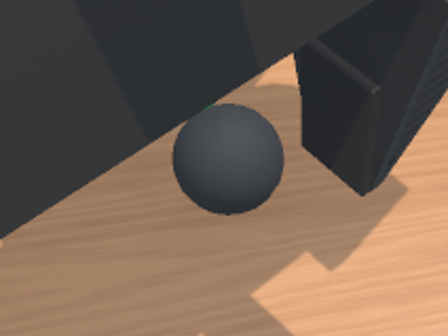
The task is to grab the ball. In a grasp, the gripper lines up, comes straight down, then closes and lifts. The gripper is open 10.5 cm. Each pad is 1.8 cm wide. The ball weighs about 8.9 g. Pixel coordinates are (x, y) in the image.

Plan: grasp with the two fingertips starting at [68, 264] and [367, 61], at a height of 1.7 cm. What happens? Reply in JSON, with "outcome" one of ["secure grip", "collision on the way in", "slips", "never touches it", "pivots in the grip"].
{"outcome": "secure grip"}
